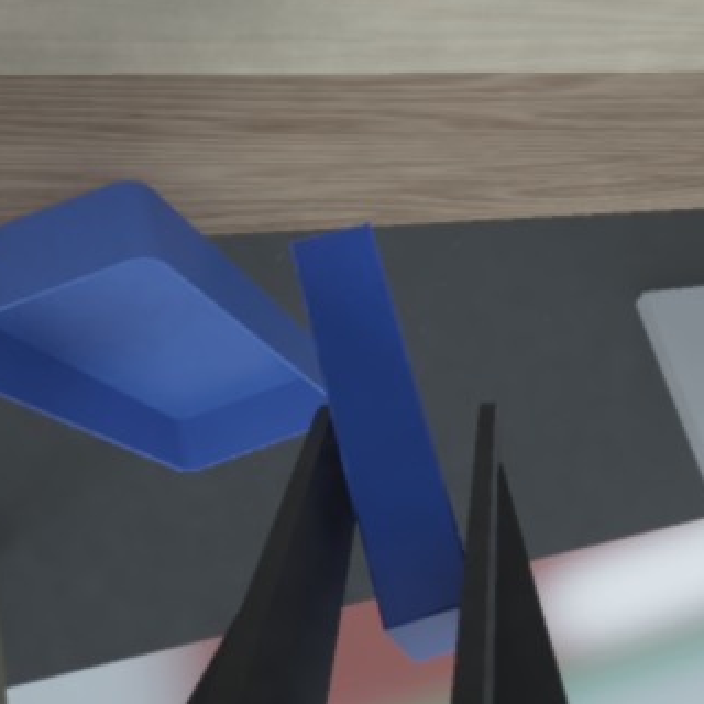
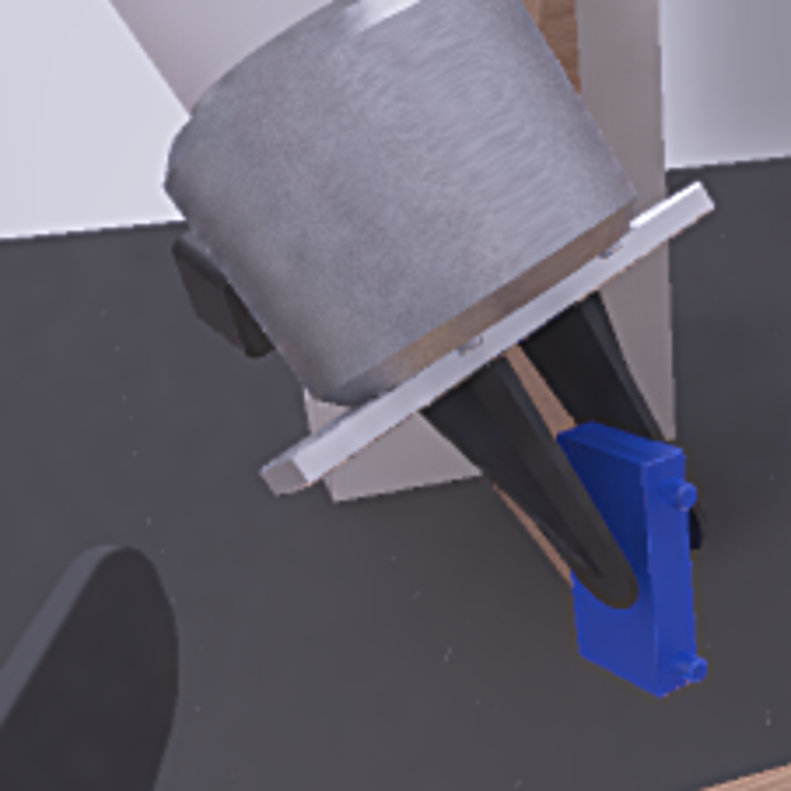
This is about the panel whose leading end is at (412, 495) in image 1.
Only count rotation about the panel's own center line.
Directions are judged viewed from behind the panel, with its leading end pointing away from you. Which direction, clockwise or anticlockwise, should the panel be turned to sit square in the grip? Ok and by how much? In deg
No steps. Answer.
Clockwise, 17 degrees
